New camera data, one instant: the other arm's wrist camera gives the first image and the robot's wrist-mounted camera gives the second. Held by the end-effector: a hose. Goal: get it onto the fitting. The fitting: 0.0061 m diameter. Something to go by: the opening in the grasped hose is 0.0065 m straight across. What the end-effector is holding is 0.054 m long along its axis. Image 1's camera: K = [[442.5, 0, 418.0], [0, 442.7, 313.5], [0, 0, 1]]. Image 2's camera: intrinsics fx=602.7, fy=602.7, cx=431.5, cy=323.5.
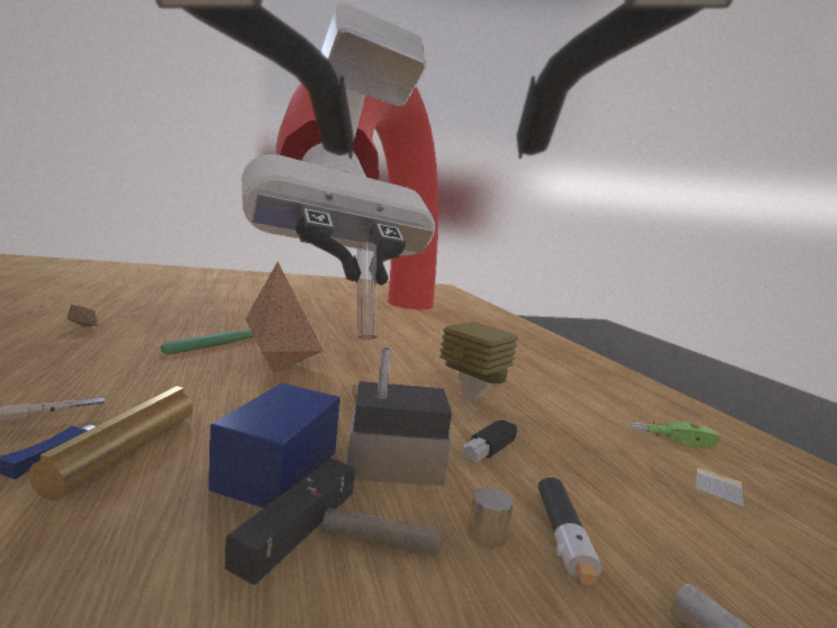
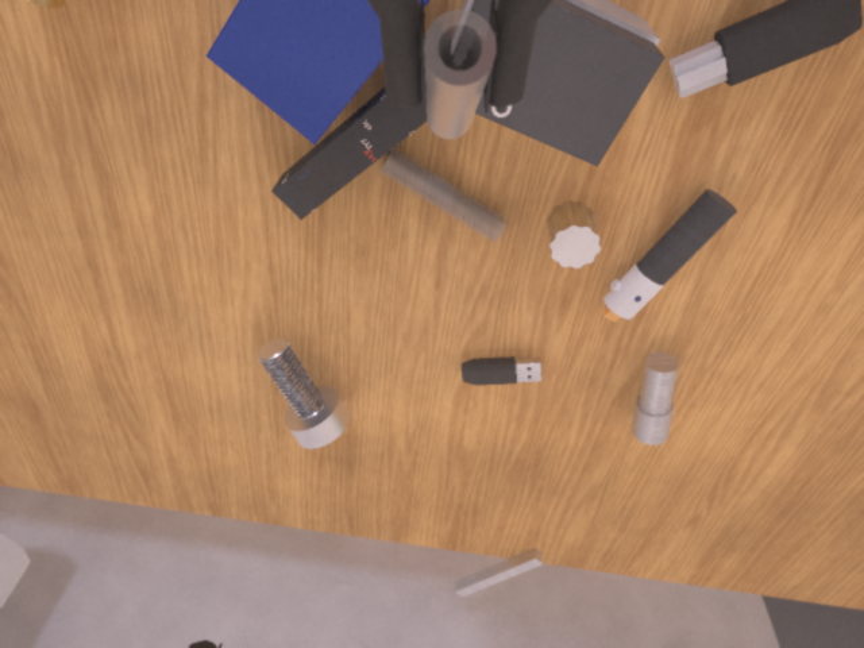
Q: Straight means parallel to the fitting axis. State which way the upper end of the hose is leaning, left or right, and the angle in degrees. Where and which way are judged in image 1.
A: Left, 7 degrees

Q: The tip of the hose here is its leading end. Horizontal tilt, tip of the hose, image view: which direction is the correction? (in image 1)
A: Left

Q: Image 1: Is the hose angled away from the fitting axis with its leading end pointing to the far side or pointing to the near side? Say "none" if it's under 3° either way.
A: near side

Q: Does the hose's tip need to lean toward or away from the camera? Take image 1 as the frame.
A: It needs to lean away from the camera.

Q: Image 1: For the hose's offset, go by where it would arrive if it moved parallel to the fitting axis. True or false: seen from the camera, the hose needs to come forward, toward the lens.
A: False

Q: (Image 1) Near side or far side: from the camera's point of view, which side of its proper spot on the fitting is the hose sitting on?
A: Near side
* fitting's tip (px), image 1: (386, 348)
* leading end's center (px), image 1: (367, 337)
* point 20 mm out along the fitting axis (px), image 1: (390, 314)
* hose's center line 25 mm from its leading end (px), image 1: (366, 293)
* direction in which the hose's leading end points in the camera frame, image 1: [0.04, 0.96, -0.27]
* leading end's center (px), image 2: (449, 116)
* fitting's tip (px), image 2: (501, 107)
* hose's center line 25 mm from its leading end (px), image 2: (453, 92)
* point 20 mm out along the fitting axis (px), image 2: (501, 138)
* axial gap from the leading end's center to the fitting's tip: 6.9 mm
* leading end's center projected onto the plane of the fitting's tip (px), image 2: (451, 106)
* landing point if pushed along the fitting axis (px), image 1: (366, 349)

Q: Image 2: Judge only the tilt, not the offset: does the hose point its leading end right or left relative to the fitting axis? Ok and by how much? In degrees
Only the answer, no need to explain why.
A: 3° left

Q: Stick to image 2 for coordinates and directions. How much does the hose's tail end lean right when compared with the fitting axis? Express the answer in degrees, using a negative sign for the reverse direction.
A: 3
